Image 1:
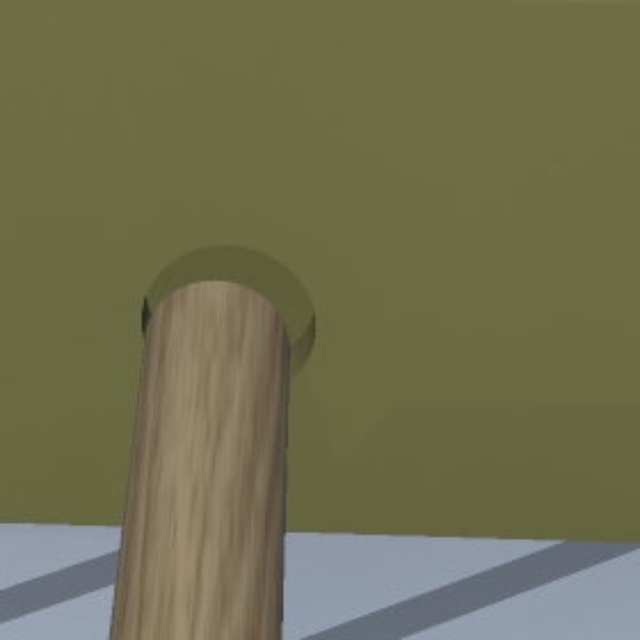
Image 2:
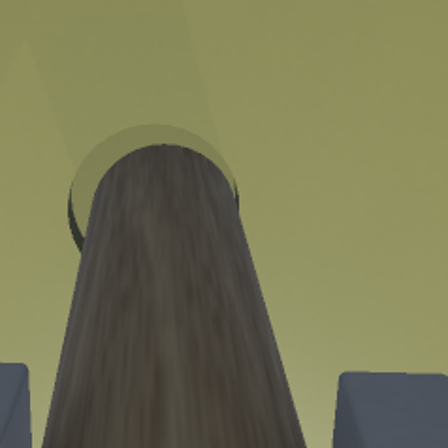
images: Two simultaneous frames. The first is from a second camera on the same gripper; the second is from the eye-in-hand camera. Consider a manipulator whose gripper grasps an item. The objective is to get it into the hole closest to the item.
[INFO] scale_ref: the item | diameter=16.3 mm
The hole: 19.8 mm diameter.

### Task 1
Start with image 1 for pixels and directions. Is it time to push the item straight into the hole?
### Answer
Yes. It's lined up and straight, so slide it straight in.
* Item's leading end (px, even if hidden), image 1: (218, 336)
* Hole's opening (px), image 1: (228, 328)
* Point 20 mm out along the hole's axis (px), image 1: (219, 452)
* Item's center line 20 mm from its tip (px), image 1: (209, 460)
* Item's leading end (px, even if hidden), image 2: (163, 211)
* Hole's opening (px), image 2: (153, 211)
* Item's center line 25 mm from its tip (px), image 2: (165, 290)
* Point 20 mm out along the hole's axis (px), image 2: (154, 269)
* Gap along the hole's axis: 1.1 mm
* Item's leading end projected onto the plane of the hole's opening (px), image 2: (162, 209)
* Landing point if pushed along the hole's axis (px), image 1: (218, 330)
